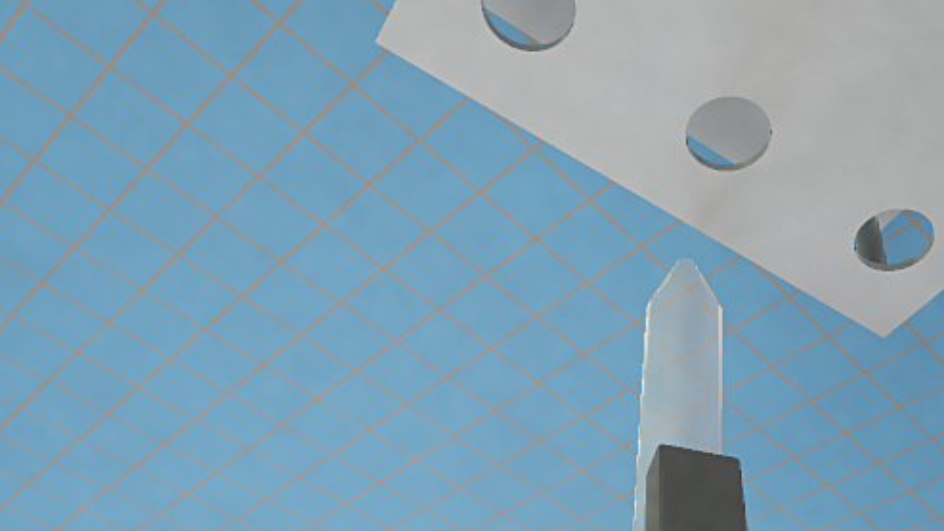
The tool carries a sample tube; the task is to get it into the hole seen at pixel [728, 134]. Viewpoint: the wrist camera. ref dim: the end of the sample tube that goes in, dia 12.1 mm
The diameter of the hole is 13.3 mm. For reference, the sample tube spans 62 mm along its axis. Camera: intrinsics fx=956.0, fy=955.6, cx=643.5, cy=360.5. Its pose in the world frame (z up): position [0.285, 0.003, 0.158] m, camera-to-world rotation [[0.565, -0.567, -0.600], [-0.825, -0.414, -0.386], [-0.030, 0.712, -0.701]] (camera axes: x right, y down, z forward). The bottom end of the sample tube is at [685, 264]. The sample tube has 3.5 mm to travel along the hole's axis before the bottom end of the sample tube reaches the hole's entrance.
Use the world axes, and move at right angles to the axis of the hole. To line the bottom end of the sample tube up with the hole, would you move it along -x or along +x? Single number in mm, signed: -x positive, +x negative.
-22.3

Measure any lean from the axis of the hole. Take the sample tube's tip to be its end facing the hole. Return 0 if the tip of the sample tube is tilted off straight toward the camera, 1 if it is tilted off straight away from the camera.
0

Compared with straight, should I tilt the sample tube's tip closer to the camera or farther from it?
Farther from the camera.

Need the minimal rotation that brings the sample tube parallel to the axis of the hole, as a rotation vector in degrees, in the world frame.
[-2, 5, 0]

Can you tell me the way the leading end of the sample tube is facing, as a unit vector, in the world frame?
[0.09, 0.04, -0.99]

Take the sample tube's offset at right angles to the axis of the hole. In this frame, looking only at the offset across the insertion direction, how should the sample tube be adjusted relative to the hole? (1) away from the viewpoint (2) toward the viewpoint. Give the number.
2

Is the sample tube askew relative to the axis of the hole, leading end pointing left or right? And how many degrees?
right, 1°
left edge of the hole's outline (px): [685, 136]
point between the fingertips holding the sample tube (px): [670, 518]
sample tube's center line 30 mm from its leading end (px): [681, 407]
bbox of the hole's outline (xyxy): [685, 96, 771, 171]
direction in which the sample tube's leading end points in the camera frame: [0.05, -0.78, 0.63]
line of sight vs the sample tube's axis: 45°
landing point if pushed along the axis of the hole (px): [685, 250]
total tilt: 6°
